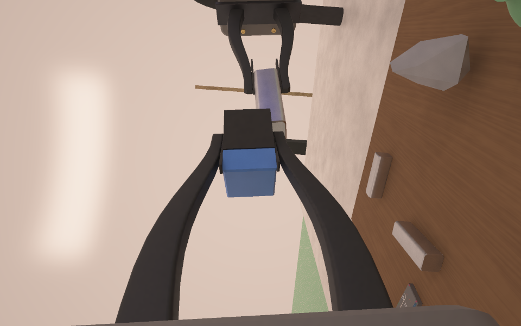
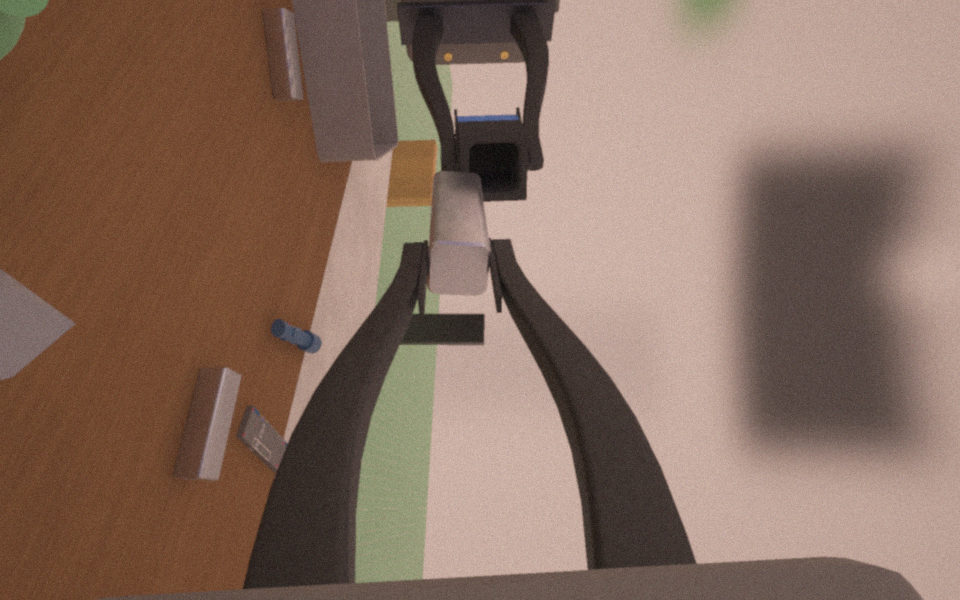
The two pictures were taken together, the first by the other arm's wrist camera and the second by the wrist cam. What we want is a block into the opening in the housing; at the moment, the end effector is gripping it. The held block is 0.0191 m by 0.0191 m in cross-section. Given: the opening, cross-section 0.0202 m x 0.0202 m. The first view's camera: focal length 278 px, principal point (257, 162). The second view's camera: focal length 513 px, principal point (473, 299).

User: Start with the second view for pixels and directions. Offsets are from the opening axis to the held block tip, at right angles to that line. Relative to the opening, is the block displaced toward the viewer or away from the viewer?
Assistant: Away from the viewer

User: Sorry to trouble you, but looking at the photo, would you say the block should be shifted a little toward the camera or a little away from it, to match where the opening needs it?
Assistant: toward

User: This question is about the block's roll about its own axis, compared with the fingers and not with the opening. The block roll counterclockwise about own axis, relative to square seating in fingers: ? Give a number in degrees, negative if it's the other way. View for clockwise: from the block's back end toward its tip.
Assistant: -5.6

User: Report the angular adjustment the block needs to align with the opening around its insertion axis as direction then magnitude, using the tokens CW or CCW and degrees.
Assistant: CCW 5.6

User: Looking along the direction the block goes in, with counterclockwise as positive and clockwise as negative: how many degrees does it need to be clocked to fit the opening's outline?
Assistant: 5.6°

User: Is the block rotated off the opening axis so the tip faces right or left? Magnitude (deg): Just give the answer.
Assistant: Right, 0.9°

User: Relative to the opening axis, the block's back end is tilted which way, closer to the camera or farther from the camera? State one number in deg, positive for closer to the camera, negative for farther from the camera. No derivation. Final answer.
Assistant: -3.9

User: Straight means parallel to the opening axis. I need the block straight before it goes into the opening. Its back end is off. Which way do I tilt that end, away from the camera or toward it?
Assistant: Toward the camera.
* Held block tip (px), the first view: (272, 132)
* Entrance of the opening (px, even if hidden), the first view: (247, 125)
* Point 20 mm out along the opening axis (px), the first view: (247, 103)
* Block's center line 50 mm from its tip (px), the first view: (267, 88)
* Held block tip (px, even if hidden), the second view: (455, 193)
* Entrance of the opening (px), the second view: (494, 169)
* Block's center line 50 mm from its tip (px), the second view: (457, 250)
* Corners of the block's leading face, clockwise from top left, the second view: (435, 171), (478, 174), (475, 214), (433, 212)
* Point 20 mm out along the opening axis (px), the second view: (498, 183)
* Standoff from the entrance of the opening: 1 mm
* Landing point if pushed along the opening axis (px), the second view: (455, 192)
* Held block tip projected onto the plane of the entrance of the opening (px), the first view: (272, 134)

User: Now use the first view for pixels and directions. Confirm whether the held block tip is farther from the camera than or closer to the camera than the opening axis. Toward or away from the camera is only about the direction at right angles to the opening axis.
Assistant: Farther

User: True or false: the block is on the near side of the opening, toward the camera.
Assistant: False
